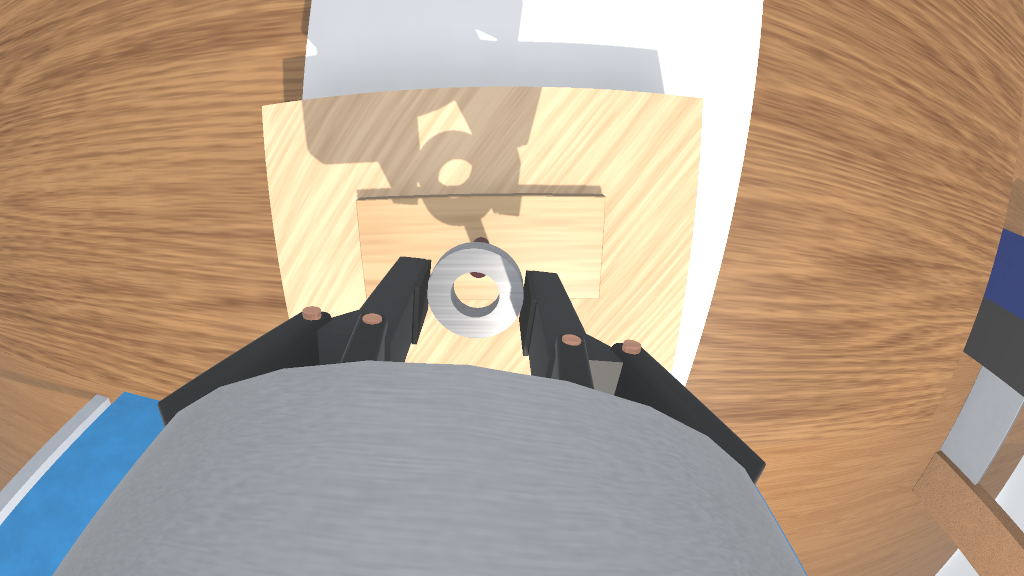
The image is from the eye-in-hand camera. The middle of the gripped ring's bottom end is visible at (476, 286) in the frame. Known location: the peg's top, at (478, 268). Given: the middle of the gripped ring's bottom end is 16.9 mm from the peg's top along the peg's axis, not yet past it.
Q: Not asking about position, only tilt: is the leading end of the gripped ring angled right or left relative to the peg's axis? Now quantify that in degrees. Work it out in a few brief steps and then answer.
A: Leading end at (476, 286)
10 mm back along its center line: (474, 297)
If it were straight, that would be at (475, 297)
The difference has a component of 1.4 px left
At about 3.0 px/mm, that's 1.4 / 3.0 = 0.5 mm
Its back end leans asin(0.5 / 10) = 3° that way, so its leading end points right
Answer: right, 3 deg

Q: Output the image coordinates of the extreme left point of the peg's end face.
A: (468, 267)

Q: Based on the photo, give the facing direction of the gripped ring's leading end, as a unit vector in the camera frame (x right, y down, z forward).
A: [0.02, -0.36, 0.93]

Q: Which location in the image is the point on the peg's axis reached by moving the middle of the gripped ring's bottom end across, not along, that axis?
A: (476, 284)

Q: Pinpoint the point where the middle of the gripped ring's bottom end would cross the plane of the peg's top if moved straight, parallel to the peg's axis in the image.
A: (478, 270)
